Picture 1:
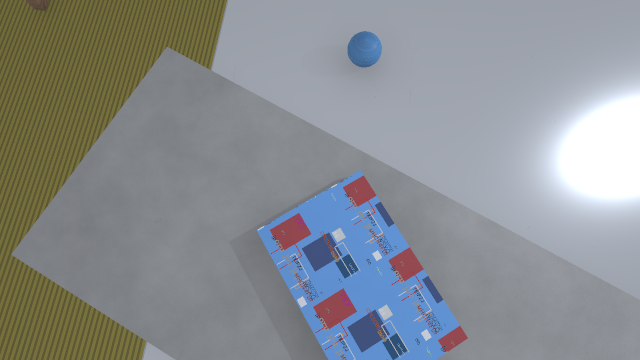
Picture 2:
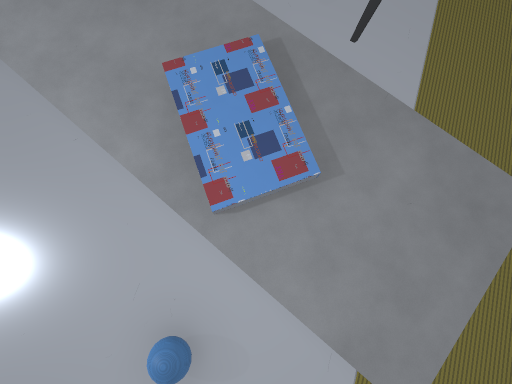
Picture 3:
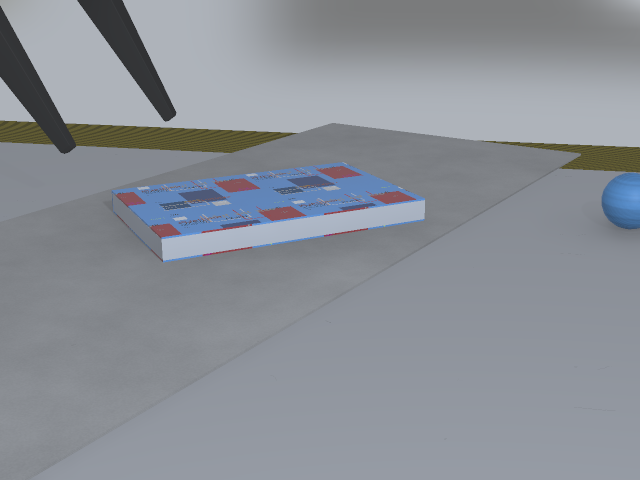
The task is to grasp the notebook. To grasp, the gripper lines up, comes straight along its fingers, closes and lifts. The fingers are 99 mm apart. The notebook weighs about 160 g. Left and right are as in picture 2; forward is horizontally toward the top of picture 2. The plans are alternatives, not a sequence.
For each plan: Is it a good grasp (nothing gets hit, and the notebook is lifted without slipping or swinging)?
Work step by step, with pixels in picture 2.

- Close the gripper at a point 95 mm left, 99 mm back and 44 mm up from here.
Open fingertips: (111, 48) and (237, 116)
Their height above the table: 83 mm
Way in: clear.
Between the pads: nothing. They close 83 mm short of it.
Answer: No

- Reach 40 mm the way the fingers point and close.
Open fingertips: (241, 39) and (328, 83)
Their height above the table: 7 mm
Way in: clear.
The fingers overlap it by 10 mm from their tips.
They meet a corner or a slope.
That's too steep for friction to hold.
Answer: No
